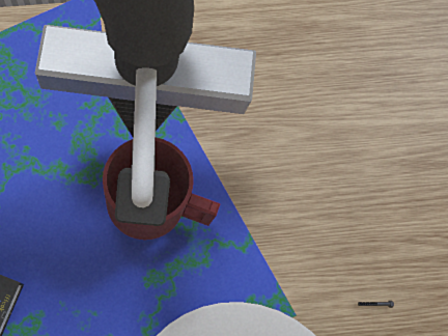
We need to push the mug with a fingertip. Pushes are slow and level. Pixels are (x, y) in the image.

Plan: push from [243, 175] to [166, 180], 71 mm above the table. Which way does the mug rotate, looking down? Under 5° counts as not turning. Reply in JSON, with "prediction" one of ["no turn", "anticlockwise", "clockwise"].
{"prediction": "no turn"}
